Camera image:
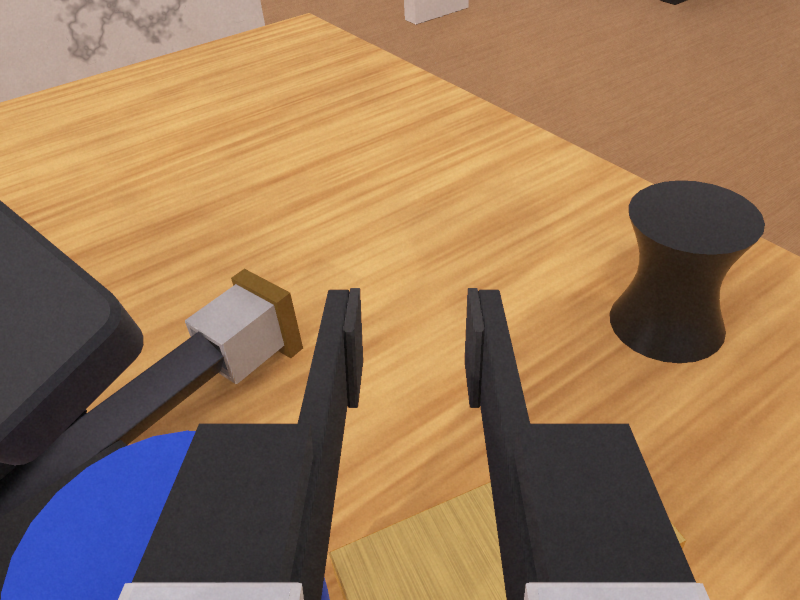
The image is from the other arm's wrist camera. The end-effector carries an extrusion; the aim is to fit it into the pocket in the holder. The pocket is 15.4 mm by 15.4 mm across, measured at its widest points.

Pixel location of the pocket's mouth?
[210, 353]
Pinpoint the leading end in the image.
[209, 351]
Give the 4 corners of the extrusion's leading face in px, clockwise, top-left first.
[198, 330], [224, 356], [220, 371], [195, 346]
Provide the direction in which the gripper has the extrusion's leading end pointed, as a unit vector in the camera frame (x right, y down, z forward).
[0.61, -0.55, 0.57]
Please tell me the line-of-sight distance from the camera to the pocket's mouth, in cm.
28.9 cm
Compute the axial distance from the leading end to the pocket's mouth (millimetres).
0.5
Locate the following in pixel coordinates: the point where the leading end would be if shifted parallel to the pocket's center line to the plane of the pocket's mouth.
[210, 350]
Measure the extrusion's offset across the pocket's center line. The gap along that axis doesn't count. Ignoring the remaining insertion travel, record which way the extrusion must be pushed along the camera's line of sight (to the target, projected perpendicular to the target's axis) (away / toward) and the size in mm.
Away, 2.0 mm
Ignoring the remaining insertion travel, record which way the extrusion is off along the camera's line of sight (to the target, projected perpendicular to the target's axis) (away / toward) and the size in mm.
Toward, 2.0 mm
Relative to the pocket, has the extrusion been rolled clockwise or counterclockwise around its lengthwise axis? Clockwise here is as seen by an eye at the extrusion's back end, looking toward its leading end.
clockwise
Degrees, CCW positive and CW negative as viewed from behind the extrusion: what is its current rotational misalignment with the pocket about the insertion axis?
-28°
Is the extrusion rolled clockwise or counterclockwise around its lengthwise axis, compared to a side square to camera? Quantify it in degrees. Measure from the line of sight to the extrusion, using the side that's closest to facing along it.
16 degrees counterclockwise
